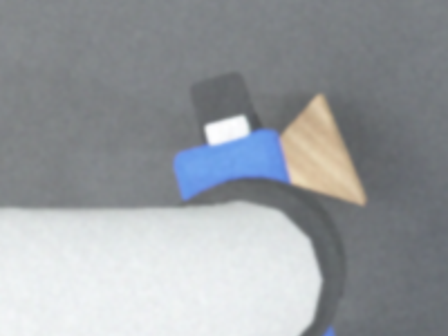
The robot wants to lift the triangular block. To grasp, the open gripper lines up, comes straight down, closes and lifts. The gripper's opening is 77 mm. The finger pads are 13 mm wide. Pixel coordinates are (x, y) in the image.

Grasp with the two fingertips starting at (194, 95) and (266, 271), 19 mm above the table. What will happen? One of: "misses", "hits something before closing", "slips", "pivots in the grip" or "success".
misses
